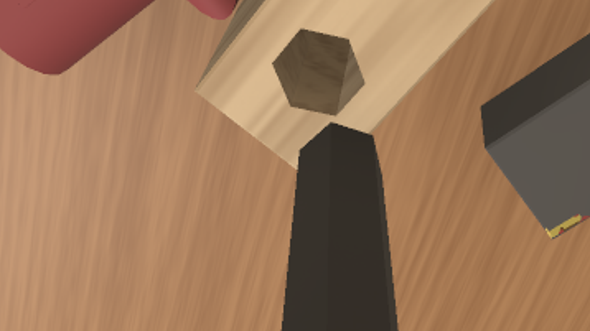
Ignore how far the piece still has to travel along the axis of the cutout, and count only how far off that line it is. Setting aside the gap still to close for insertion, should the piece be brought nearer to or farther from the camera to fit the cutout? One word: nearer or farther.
nearer

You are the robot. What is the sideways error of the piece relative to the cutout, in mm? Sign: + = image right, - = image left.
+6.7 mm

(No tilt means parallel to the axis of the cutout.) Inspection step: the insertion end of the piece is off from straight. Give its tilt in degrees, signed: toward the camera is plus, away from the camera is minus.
-6°

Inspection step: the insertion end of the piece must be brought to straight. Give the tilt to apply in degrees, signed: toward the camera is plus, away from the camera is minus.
6°

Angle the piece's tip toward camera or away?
toward

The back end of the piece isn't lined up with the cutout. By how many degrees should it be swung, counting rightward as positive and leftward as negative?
-3°

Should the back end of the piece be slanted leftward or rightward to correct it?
It should be slanted leftward.

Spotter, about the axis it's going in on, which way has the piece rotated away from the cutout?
Clockwise
